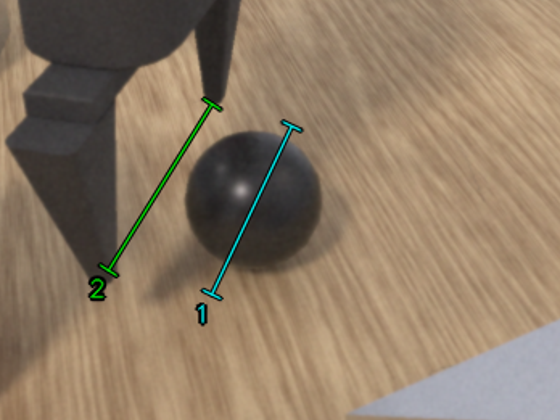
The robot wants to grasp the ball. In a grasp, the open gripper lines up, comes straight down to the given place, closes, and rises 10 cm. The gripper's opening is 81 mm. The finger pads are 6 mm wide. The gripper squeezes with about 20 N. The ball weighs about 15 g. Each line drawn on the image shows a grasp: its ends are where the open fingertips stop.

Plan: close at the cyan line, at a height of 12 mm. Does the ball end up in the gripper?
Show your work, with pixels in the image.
Open fingertips: (211, 294) and (291, 126)
Way in: clear.
The fingers overlap it by 25 mm from their tips.
Width at the pads: 36 mm
Once gripped, the pads press on it head-on.
Weight: about 15 g
Center of mass: (253, 199), 2 mm horizontally from the middle of where it's gripped
The pads can hold that.
Answer: Yes
